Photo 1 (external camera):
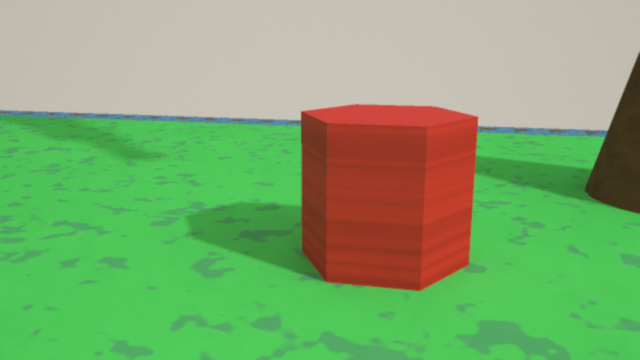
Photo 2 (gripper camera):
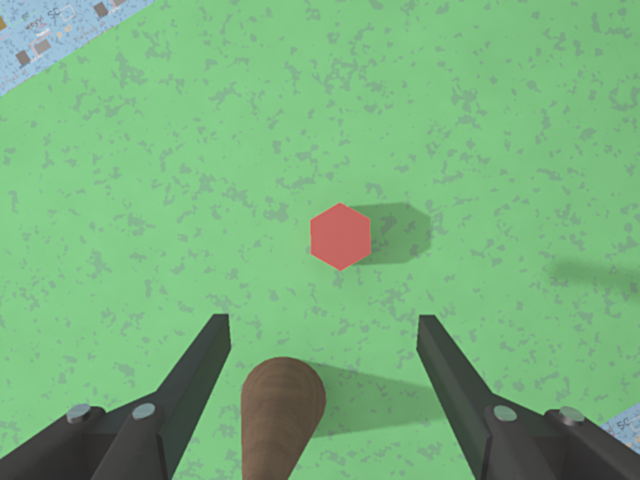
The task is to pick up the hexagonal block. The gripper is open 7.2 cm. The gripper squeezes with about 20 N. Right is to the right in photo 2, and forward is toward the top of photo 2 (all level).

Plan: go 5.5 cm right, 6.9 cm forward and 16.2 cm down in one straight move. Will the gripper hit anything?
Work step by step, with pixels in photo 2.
Path of the gripper's tip: [323, 332] to [388, 199]
Height above the table: 16.9 cm to 0.6 cm
After 14.0 cm, a finger hits the hexagonal block at [324, 226].
Answer: Yes
